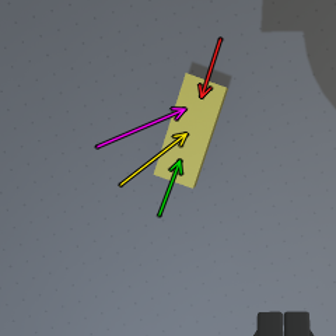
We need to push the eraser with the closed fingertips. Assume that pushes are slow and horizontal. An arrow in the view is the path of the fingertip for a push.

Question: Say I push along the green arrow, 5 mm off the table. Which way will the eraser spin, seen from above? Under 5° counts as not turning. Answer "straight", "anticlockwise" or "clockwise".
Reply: straight

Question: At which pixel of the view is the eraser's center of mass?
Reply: (191, 131)

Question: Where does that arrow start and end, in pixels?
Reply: From (159, 215) to (179, 161)
